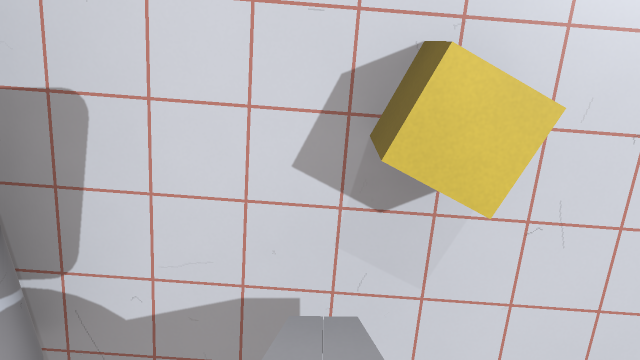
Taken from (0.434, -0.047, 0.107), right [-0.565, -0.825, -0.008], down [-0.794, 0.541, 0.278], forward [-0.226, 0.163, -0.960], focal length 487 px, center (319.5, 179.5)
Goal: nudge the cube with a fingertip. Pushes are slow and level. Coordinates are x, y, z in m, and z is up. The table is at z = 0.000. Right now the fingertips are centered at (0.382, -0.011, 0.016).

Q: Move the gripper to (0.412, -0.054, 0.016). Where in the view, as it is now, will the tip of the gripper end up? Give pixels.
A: (423, 117)

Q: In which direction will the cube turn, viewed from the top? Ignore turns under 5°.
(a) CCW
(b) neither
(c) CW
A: c

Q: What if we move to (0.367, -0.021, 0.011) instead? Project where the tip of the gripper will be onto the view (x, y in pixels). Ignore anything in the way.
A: (394, 359)
